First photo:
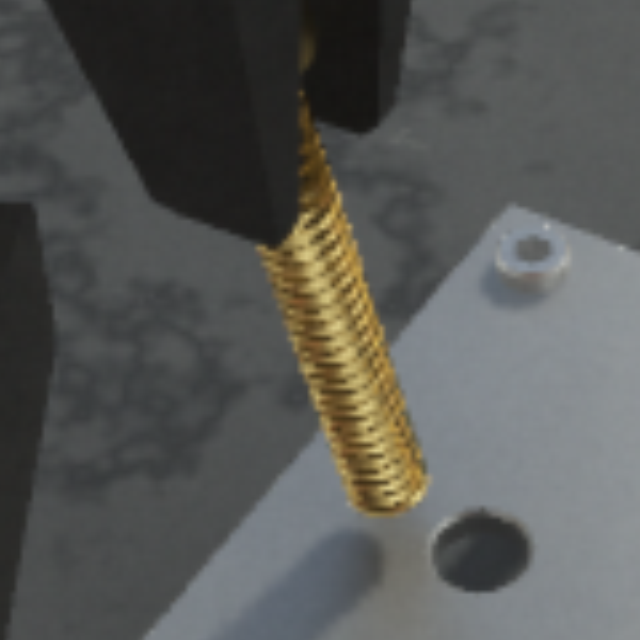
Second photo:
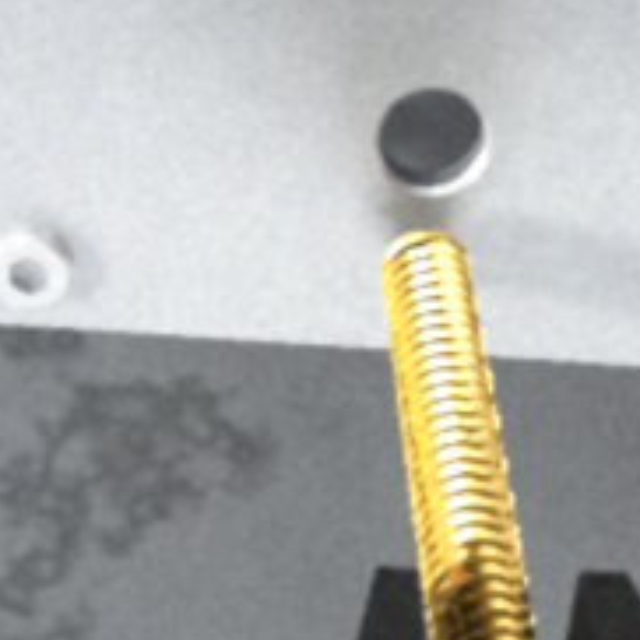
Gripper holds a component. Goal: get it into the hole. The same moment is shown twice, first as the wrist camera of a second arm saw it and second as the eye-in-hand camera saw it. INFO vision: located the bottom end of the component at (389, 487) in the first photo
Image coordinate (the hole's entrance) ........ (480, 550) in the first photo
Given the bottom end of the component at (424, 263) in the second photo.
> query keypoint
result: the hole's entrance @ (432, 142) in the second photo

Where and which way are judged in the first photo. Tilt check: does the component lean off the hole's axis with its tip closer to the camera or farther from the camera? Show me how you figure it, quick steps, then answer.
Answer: If it were straight, the component would be seen about 41° from end-on
It's seen about 43° from end-on
Its tail end leans 43 - 41 = 2° farther from the camera, so its tip points closer to the camera
=> closer
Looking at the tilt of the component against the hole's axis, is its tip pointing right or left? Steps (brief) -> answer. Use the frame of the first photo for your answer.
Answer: Tip at (389, 487)
20 mm back along its center line: (319, 285)
If it were straight, that would be at (363, 284)
The difference has a component of 43.4 px left
At about 15.74 px/mm, that's 43.4 / 15.74 = 2.8 mm
Its tail end leans asin(2.8 / 20) = 8° that way, so its tip points right
=> right
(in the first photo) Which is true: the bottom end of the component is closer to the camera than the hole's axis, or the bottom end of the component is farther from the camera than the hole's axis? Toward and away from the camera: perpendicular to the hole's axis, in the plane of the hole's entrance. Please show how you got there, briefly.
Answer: The first photo: tip at (389, 487), hole at (480, 550)
The second photo: tip at (424, 263), hole at (432, 142)
Let g be the gap along the axis, d the offset away from the first photo's camera, and s the offset to the right in the first photo
s ≈ -5.8 mm
In the first photo it looks 4.9 mm out along the axis: 0.63 g + 0.78 d + 0.02 s = 4.9
In the second photo it looks -1.5 mm across the axis (right is positive): -0.93 d - 0.37 s = -1.5
Solving: g = 3.1 mm, d = 3.9 mm
=> farther
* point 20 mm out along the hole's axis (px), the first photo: (462, 352)
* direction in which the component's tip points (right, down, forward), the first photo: [0.16, 0.66, 0.74]
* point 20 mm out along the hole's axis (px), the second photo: (454, 317)
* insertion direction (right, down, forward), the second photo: [0.00, -0.72, 0.69]
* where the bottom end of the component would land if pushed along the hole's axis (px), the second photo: (421, 238)
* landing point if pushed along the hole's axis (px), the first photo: (392, 516)
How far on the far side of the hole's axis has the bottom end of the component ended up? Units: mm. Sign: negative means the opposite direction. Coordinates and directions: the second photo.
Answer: 6.9
